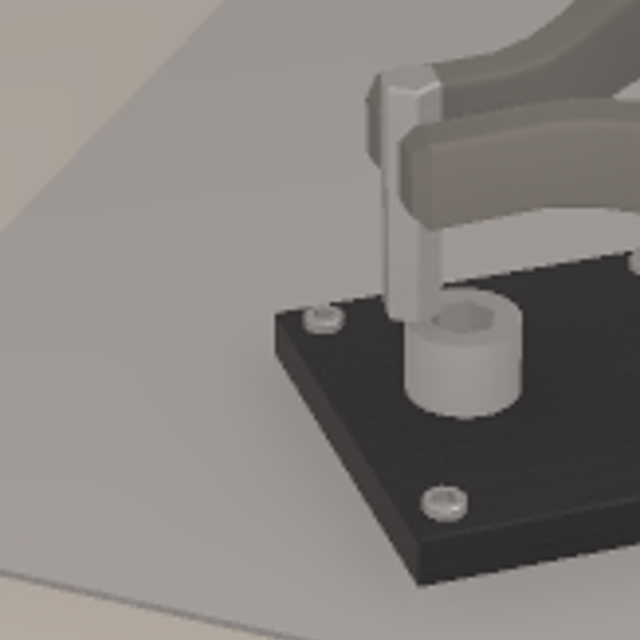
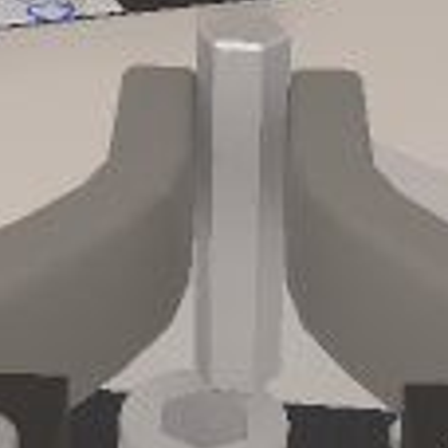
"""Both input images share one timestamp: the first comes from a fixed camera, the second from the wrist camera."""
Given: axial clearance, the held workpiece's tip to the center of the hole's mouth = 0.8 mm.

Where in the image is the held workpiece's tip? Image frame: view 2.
(236,373)

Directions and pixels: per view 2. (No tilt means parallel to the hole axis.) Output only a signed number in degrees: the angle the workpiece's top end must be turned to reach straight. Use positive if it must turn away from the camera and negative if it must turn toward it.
-2

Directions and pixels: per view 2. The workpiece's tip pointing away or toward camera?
toward

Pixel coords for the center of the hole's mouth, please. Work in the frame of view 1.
(463,317)

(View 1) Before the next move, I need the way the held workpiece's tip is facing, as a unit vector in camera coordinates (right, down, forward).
[0.07, 0.84, 0.53]

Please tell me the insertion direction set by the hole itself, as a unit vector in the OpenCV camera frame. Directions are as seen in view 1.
[0.05, 0.88, 0.48]

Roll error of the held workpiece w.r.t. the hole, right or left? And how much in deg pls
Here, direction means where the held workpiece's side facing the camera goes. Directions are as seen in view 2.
Right, 22°

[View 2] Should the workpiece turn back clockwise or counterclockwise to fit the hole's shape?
clockwise

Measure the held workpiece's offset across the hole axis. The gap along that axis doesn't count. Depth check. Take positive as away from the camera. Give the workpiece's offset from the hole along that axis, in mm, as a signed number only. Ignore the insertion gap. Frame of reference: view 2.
+6.2

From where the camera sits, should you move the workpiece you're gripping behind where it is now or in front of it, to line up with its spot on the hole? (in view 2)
In front

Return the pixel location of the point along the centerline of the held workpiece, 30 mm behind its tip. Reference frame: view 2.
(243,81)

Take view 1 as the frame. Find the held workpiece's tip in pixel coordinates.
(412,309)

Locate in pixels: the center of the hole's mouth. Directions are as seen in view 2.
(204,419)

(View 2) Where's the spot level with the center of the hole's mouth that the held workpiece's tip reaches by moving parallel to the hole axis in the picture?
(236,380)

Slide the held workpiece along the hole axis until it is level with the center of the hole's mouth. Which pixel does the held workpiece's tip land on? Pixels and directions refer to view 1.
(412,314)

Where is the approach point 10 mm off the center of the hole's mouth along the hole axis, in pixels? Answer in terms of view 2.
(212,328)

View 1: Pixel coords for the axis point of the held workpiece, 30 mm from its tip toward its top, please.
(411,111)

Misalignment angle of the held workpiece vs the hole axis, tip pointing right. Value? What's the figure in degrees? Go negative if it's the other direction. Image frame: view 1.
1

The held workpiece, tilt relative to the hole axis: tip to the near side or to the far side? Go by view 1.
Far side
